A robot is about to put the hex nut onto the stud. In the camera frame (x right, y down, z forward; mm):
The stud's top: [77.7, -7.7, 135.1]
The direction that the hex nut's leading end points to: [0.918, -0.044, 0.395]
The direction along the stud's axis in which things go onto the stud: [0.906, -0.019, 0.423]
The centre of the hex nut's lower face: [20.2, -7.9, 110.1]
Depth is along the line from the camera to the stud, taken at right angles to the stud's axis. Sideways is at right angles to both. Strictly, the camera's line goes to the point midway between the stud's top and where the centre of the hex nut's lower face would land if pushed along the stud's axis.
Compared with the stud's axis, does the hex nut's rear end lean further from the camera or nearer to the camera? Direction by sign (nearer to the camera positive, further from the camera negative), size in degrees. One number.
-2
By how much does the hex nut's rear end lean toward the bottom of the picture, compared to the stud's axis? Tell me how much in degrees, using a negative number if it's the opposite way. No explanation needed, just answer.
2
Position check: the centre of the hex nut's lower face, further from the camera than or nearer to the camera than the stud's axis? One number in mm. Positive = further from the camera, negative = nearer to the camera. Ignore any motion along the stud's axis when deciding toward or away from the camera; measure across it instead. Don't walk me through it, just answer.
1.7
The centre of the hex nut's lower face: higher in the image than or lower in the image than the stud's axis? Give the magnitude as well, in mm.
higher, 1.2 mm
